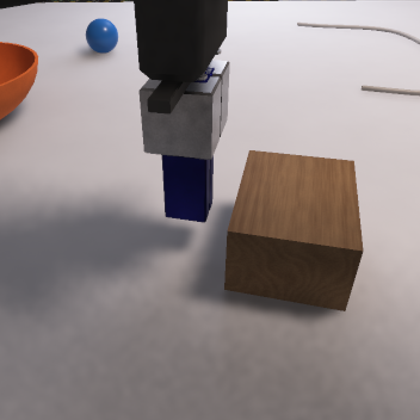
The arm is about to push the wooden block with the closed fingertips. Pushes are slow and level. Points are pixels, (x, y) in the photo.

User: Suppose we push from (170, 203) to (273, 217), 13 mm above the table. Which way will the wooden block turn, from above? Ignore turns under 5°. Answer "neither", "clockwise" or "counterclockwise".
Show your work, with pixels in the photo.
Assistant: In the photo, it goes mostly right.
The center of mass is at (292, 222). Projected to the push's height, it's at (290, 232).
The push's line passes above the center of mass.
Pushing right, above the center of mass, turns it clockwise.
Answer: clockwise
